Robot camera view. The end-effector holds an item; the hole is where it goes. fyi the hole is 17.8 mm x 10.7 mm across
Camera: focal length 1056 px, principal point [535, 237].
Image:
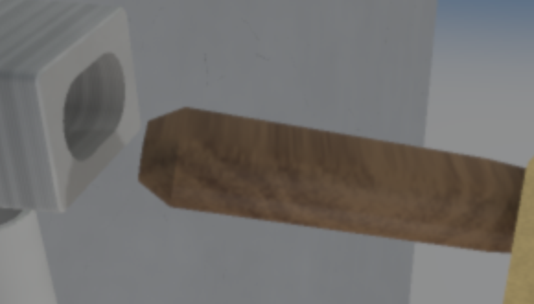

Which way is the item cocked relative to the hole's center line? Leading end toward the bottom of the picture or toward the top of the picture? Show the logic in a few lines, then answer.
Leading end at [143, 150]
30 mm back along its center line: [386, 188]
If it were straight, that would be at [389, 172]
The difference has a component of 18.7 px toward the bottom of the picture
At about 7.97 px/mm, that's 18.7 / 7.97 = 2.3 mm
Its back end leans asin(2.3 / 30) = 4° that way, so its leading end points toward the top of the picture
Answer: Up
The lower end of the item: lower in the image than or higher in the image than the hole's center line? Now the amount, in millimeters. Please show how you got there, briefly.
Leading end at [143, 150], hole at [96, 105]
Gap along the axis ≈ 7.5 mm
Pushed straight in, it lands at [82, 145]
Its miss has a component of 40.6 px toward the bottom of the picture
Scale that way ≈ 8.18 px/mm
Offset = 40.6 / 8.18 = 5.0 mm
Answer: Lower, 5.0 mm
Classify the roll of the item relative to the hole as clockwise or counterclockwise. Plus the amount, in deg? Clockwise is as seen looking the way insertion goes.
Clockwise, 3°
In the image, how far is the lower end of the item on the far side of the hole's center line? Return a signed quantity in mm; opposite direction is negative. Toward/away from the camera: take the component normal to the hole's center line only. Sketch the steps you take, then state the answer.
Leading end at [143, 150], hole at [96, 105]
Gap along the axis ≈ 7.5 mm
Pushed straight in, it lands at [82, 145]
Its miss has a component of 11.6 px to the near side
Scale that way ≈ 3.63 px/mm
Offset = 11.6 / 3.63 = 3.2 mm
Answer: -3.2
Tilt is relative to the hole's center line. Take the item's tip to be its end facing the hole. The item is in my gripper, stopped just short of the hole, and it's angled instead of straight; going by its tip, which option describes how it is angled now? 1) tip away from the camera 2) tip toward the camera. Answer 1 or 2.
2
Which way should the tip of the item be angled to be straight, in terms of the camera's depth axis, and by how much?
Away from the camera, 19°
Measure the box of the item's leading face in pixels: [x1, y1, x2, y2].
[137, 120, 148, 181]
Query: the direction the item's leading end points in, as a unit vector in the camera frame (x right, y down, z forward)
[-0.94, -0.14, -0.32]
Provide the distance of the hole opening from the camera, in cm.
14.3 cm
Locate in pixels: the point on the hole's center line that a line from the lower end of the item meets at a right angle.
[155, 110]
